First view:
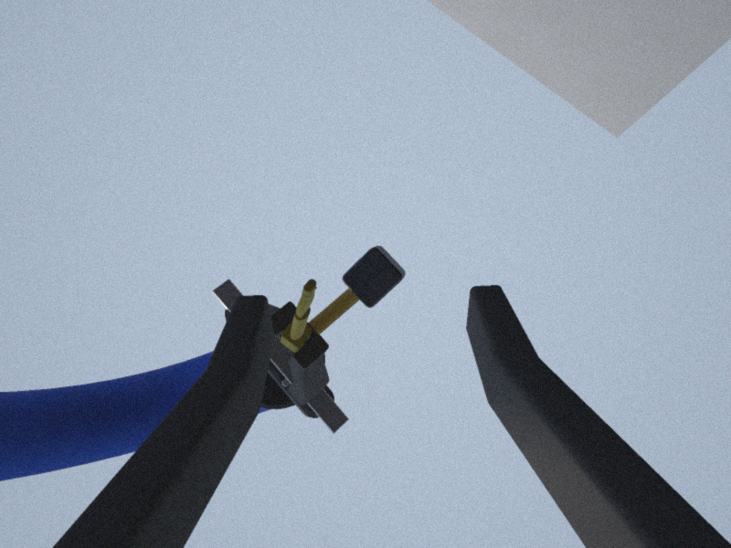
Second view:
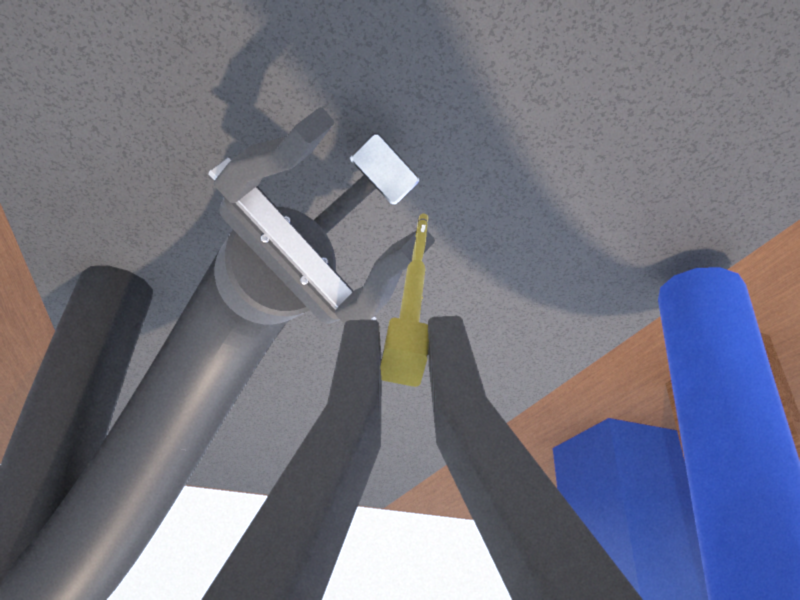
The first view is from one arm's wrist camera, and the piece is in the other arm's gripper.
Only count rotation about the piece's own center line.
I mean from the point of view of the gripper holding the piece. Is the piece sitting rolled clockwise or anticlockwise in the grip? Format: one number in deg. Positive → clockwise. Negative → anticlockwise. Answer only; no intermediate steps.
12
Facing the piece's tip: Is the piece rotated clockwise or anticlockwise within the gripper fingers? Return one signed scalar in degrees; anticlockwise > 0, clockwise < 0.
12
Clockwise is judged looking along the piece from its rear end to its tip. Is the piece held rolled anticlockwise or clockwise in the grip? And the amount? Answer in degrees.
Clockwise, 12 degrees
